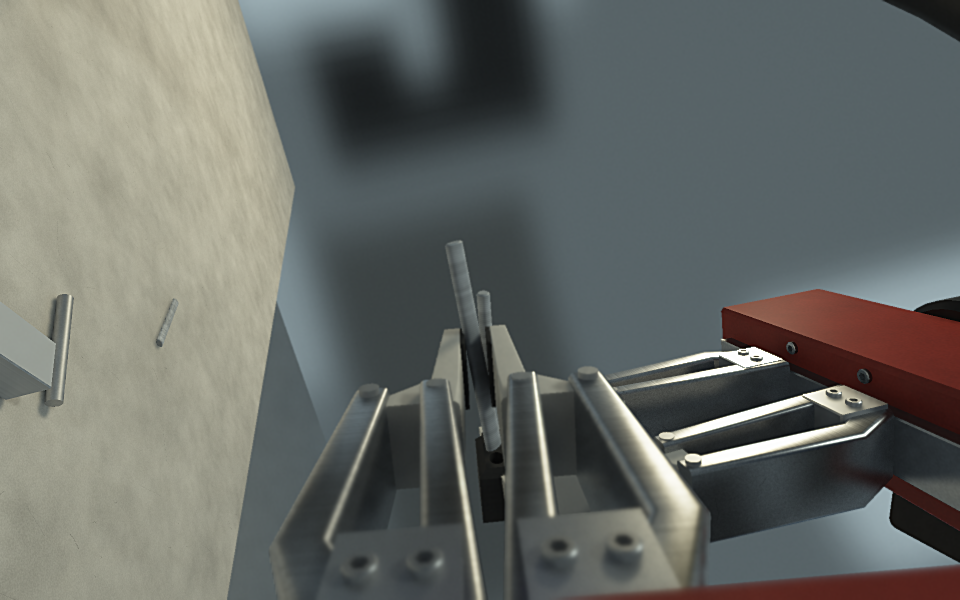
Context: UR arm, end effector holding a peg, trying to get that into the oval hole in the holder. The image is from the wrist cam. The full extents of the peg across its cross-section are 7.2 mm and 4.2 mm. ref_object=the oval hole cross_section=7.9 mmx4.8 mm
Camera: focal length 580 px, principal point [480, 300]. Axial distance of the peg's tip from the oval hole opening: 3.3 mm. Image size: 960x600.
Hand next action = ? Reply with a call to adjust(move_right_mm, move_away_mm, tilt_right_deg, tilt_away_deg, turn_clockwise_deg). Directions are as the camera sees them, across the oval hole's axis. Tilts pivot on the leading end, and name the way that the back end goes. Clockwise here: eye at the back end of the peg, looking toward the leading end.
adjust(0.6, -1.2, 6, 0, -32)
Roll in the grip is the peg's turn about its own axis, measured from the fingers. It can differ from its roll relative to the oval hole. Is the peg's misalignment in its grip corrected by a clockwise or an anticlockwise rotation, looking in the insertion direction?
Anticlockwise
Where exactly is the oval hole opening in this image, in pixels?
[496, 457]
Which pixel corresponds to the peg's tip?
[494, 446]
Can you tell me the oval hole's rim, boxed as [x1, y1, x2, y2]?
[489, 452, 504, 464]
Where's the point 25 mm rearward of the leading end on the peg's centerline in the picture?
[479, 374]
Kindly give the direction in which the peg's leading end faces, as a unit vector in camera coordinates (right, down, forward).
[0.18, 0.96, 0.23]
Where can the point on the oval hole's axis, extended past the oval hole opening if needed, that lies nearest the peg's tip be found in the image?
[496, 448]
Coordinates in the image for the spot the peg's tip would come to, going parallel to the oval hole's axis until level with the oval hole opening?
[494, 456]
